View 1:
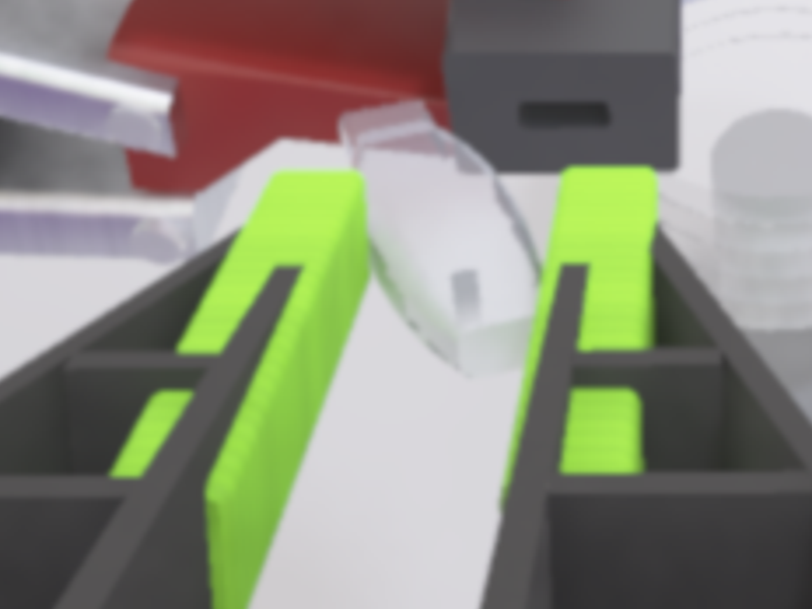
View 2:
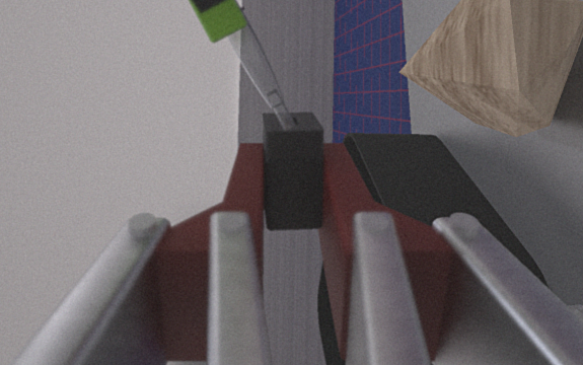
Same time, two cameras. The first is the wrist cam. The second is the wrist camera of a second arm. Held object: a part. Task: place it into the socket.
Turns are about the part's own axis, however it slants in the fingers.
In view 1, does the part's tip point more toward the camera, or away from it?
away
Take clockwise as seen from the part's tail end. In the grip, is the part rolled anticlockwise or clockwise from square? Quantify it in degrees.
4.7° anticlockwise
